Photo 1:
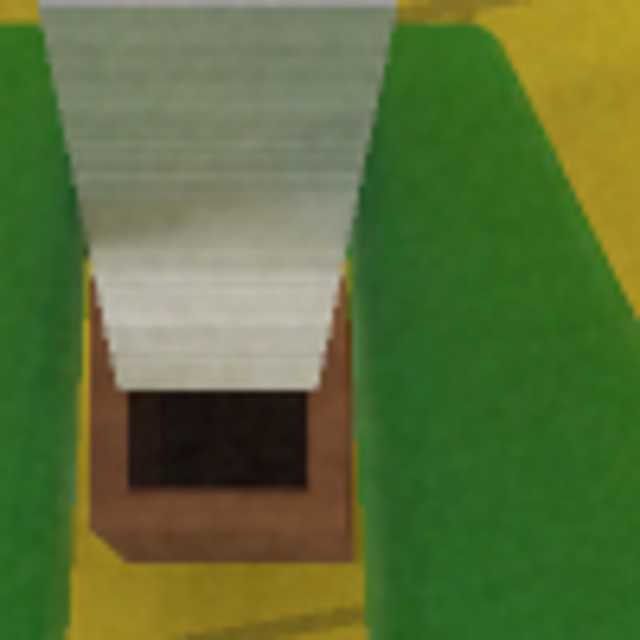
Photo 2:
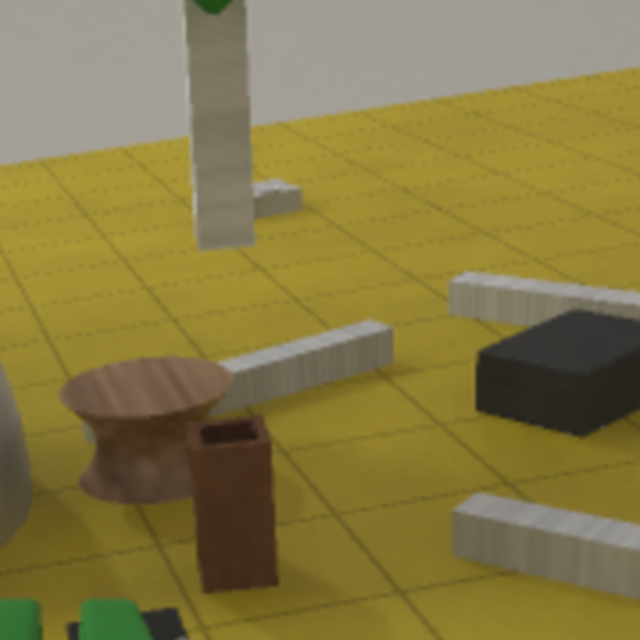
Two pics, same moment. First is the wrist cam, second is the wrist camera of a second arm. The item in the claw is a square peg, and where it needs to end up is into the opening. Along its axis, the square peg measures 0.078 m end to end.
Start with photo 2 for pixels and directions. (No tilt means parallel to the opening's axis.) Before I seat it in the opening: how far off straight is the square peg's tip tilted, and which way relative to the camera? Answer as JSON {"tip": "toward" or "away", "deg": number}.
{"tip": "away", "deg": 3.0}
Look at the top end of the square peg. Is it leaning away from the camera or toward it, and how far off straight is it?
Toward the camera, 3.0 degrees
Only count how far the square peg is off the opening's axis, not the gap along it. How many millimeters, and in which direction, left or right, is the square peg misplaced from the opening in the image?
1 mm, right
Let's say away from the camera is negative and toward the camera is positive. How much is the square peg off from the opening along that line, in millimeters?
+2 mm
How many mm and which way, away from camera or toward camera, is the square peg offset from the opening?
2 mm toward the camera.
